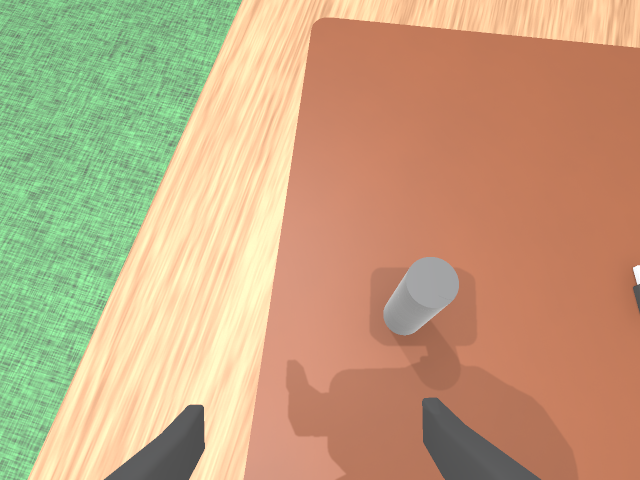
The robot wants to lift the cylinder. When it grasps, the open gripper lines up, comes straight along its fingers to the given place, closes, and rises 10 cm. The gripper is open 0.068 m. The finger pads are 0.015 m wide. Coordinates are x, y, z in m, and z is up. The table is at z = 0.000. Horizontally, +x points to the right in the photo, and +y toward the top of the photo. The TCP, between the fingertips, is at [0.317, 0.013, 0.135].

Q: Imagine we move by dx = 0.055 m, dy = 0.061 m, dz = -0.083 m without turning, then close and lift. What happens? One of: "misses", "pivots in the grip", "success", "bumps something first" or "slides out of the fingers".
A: success
